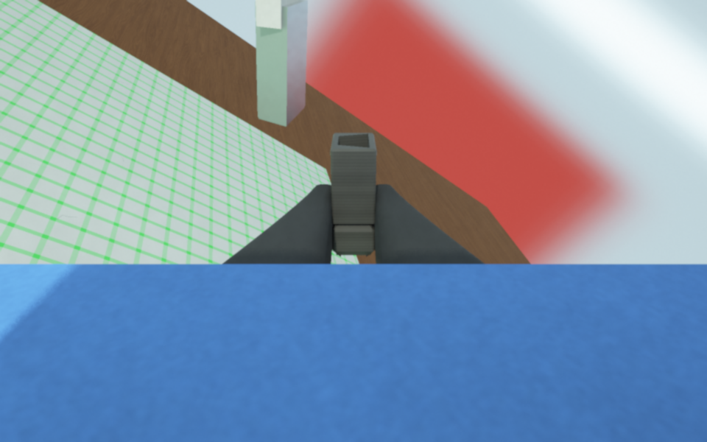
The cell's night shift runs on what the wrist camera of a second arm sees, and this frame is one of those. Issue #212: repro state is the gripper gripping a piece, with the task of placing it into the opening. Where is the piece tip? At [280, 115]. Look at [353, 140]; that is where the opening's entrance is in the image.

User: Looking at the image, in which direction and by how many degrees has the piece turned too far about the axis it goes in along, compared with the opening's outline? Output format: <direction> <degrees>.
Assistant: clockwise 10.5
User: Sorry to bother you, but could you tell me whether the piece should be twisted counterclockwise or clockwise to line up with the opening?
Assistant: Counterclockwise
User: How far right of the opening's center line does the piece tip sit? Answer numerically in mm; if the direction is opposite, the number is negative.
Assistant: -13.6
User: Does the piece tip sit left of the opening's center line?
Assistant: yes
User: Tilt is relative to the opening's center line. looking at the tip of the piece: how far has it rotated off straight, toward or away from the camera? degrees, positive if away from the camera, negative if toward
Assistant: +7.5°
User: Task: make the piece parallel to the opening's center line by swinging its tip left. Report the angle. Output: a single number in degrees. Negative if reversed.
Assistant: -4.0
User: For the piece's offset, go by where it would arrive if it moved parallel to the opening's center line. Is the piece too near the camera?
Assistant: Yes
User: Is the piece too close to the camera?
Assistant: Yes.
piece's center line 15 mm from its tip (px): [280, 21]
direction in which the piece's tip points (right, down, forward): [-0.08, 0.86, 0.50]
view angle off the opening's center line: 76.3°
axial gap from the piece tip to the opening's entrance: 8.3 mm
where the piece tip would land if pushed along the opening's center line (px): [283, 161]
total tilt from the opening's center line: 8.4°
